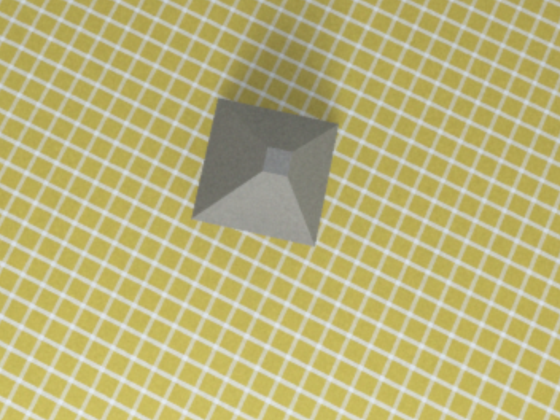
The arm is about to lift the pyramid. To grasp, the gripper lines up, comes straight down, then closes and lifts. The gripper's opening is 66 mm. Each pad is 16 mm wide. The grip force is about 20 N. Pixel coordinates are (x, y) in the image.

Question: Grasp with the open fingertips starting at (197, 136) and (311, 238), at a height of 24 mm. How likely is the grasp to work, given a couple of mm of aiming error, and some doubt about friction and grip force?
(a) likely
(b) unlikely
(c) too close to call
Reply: c
